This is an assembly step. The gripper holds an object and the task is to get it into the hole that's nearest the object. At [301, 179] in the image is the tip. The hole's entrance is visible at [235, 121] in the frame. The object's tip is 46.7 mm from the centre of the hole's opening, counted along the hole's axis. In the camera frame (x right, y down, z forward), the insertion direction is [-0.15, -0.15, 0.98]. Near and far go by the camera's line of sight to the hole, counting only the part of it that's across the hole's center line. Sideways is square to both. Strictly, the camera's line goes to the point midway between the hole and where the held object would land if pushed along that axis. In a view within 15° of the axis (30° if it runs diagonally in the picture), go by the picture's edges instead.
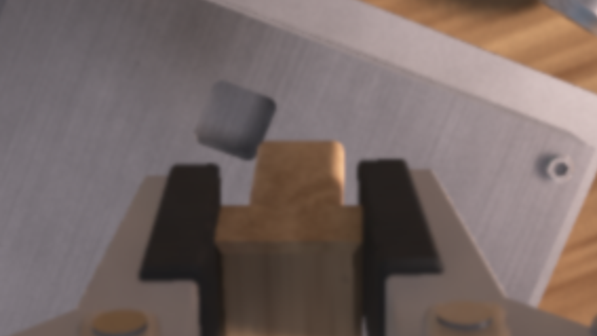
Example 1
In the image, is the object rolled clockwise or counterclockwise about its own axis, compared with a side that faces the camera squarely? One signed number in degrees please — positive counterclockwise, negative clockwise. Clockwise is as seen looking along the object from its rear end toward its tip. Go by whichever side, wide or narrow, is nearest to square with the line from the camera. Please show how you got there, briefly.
Across its tip, its midline runs from [258, 179] to [343, 178]
Square to the camera, that would run from [258, 175] to [343, 183]
So it's rolled about 6° counterclockwise
Answer: 6
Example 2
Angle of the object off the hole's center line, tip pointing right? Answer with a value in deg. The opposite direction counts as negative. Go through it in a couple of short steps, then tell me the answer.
Tip at [301, 179]
30 mm back along its center line: [289, 302]
If it were straight, that would be at [341, 260]
The difference has a component of 64.0 px left
At about 8.94 px/mm, that's 64.0 / 8.94 = 7.2 mm
Its rear end leans asin(7.2 / 30) = 14° that way, so its tip points right
Answer: 14
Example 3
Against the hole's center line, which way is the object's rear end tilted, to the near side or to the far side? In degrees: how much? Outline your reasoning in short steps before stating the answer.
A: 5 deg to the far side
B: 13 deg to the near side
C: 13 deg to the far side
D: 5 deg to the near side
Tip at [301, 179]
30 mm back along its center line: [289, 302]
If it were straight, that would be at [341, 260]
The difference has a component of 20.4 px to the far side
At about 8.36 px/mm, that's 20.4 / 8.36 = 2.4 mm
Its rear end leans asin(2.4 / 30) = 5° that way, so its tip points to the near side
Answer: A
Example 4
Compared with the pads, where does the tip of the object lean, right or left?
Right
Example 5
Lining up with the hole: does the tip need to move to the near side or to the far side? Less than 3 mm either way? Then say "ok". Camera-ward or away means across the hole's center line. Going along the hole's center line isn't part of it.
ok
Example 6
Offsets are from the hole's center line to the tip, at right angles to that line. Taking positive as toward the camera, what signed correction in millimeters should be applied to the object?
-1.9 mm
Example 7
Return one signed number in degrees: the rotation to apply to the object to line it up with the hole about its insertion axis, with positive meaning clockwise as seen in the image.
24
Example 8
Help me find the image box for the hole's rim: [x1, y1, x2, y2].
[190, 77, 279, 163]
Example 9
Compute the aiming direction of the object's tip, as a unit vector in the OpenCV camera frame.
[0.05, -0.31, 0.95]
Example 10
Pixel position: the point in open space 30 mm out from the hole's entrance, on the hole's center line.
[254, 171]
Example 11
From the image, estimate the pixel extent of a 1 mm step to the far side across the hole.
5.5
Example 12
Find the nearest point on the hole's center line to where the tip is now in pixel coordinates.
[268, 208]
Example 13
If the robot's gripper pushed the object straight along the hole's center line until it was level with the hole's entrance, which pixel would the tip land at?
[261, 98]
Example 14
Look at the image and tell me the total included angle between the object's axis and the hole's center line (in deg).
15 deg
